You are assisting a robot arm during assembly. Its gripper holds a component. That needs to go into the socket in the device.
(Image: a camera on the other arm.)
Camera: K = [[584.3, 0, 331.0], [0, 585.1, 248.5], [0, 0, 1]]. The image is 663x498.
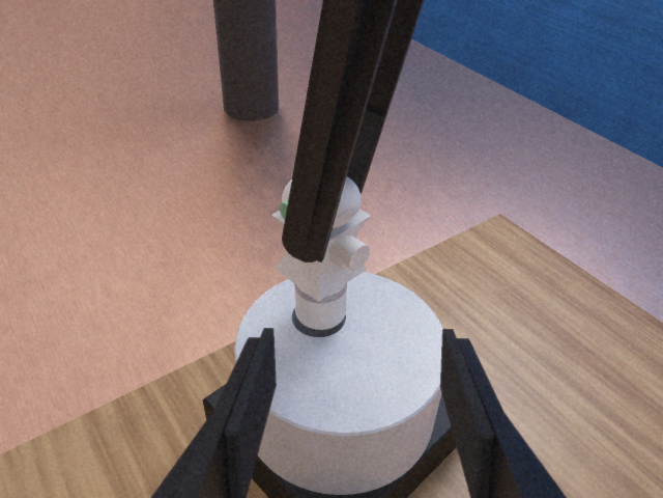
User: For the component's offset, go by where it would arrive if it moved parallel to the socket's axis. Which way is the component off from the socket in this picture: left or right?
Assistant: right

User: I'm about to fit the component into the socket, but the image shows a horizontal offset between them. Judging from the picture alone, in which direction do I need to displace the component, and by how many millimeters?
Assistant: Left, 0.7 mm.

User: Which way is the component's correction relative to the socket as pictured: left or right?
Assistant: Left
